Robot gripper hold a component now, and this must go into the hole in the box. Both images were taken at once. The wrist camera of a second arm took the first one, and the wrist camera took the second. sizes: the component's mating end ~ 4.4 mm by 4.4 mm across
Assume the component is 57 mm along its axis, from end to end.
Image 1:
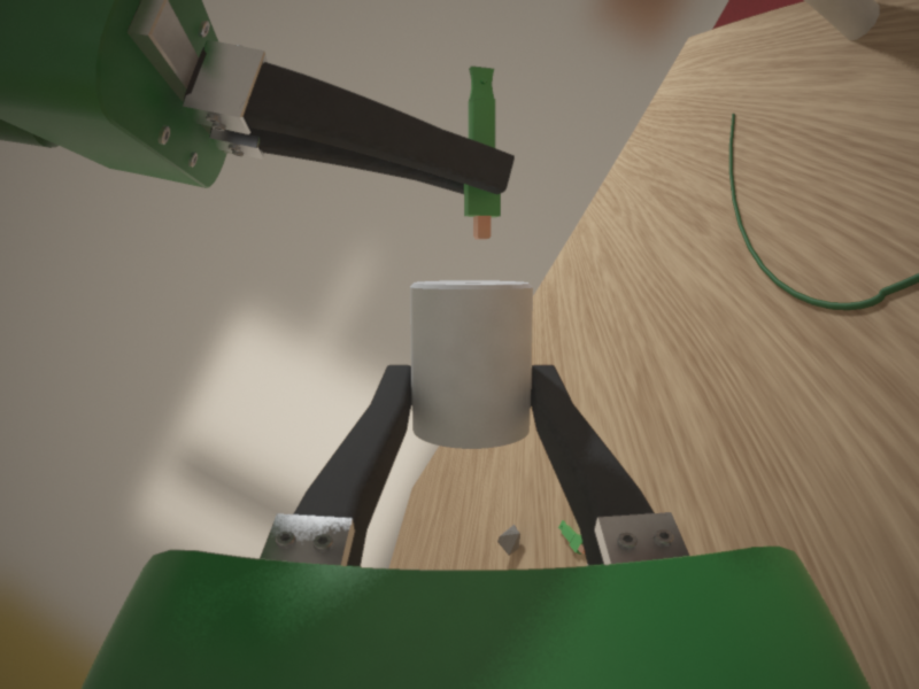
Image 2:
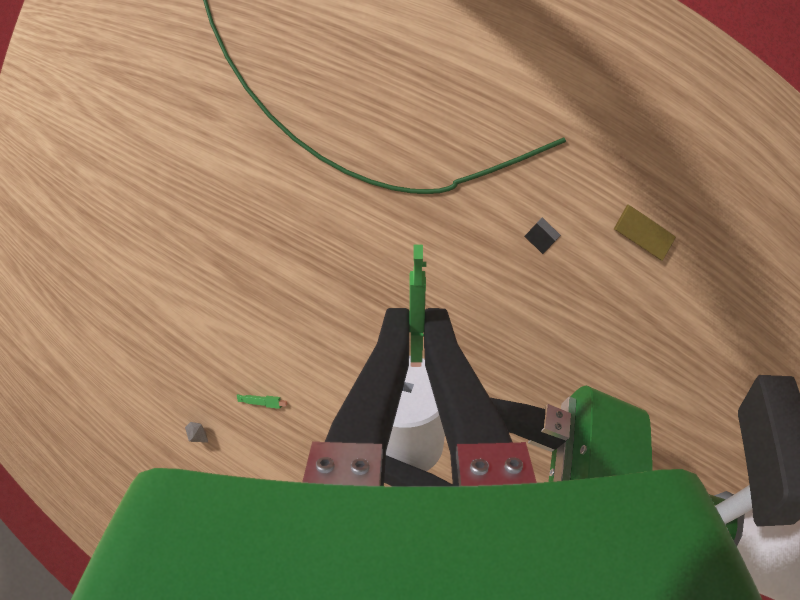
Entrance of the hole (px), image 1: [472, 282]
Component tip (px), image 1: [482, 238]
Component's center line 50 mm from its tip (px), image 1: [481, 88]
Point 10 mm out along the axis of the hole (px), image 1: [472, 251]
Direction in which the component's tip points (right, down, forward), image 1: [0.00, 0.99, 0.16]
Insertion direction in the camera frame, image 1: [0.00, 0.99, 0.16]
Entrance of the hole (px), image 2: [407, 387]
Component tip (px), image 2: [416, 363]
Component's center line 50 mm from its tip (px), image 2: [417, 268]
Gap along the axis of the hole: 14 mm
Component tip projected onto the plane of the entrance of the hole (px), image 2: [415, 383]
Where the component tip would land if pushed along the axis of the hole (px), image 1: [482, 282]
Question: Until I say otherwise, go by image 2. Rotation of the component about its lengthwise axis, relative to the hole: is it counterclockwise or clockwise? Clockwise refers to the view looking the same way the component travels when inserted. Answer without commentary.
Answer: Counterclockwise
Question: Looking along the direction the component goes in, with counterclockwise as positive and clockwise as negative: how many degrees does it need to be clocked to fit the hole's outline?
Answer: -16°
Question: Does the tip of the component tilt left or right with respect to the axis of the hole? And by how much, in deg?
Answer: 0°
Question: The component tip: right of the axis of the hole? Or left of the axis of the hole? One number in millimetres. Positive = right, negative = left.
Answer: 4
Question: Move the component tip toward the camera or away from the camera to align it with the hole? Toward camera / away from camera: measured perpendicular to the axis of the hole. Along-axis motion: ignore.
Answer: Toward
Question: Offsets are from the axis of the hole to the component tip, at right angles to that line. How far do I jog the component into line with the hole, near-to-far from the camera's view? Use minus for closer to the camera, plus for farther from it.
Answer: -2 mm
